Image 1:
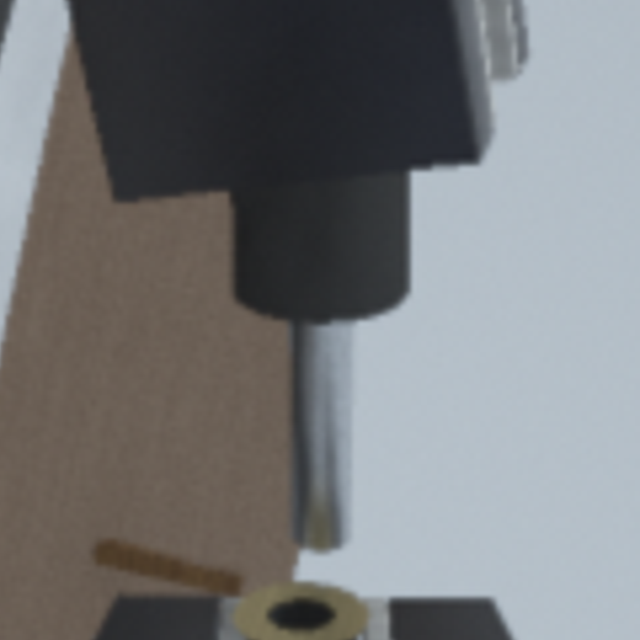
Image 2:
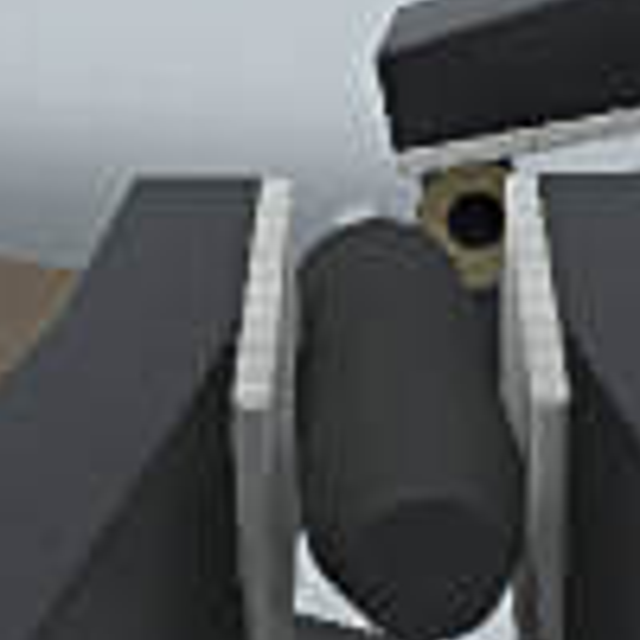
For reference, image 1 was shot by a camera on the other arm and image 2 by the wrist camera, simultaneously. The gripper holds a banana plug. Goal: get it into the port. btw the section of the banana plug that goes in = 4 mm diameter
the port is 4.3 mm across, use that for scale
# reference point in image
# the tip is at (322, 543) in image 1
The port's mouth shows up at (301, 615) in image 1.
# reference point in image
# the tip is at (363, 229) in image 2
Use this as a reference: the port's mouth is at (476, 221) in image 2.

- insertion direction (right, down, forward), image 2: [-0.04, -0.20, 0.98]
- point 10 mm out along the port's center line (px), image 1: (299, 470)
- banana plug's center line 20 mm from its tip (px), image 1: (321, 258)
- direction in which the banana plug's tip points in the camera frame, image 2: [-0.08, -0.18, 0.98]
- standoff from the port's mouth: 1.0 mm
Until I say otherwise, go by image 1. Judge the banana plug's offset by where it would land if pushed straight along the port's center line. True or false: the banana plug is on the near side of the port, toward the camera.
False
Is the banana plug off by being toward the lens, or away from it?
Away from the lens, 7.7 mm.
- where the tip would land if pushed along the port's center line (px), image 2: (363, 225)
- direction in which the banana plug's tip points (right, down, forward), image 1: [0.00, 0.87, 0.50]
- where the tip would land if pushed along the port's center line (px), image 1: (322, 557)
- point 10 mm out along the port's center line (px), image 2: (485, 261)
